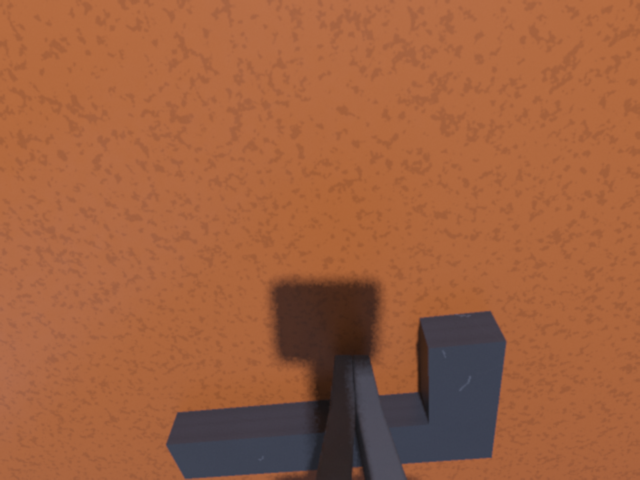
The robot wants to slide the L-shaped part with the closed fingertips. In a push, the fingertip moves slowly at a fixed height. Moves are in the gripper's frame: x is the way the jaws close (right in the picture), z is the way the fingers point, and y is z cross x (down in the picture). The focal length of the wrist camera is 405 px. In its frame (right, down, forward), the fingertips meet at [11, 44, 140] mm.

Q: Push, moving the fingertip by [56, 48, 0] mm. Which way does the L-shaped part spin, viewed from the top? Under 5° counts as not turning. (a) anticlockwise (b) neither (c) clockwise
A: c
